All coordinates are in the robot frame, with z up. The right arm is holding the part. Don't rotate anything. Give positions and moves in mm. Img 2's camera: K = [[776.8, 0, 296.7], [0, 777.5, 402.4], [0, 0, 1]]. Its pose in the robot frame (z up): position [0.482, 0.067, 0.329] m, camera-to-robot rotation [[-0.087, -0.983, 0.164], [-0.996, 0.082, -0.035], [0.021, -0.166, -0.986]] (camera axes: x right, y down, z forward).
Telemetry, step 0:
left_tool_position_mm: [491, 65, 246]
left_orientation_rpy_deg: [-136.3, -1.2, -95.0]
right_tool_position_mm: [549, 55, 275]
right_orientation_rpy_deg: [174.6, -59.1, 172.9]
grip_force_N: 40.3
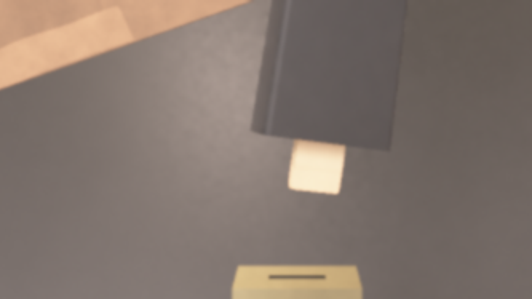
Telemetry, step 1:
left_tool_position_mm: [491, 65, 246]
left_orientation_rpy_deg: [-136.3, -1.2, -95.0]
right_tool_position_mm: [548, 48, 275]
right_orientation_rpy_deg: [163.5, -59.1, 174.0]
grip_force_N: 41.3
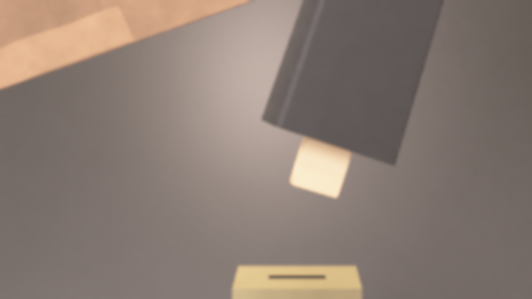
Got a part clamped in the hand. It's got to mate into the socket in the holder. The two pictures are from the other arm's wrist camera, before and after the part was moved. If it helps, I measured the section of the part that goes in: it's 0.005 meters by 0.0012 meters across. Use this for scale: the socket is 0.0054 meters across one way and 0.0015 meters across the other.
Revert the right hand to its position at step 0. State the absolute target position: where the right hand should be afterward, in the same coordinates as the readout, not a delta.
[549, 55, 275]
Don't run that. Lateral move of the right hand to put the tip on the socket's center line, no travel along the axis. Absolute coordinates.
[543, 50, 283]
